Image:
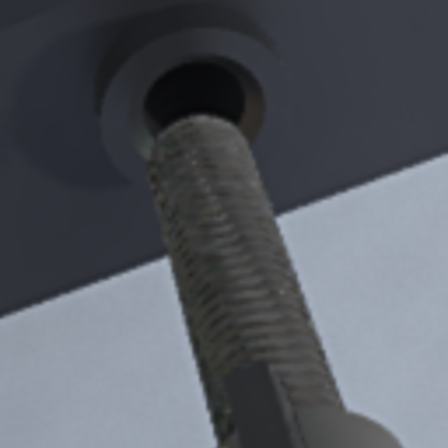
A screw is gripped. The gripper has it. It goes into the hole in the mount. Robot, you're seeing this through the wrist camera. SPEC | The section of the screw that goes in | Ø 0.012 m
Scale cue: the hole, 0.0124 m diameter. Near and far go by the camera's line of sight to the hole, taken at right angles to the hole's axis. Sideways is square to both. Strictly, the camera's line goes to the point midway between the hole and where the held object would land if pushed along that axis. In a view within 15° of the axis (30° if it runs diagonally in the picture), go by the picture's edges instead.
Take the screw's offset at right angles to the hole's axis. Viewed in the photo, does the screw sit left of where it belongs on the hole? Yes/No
Yes
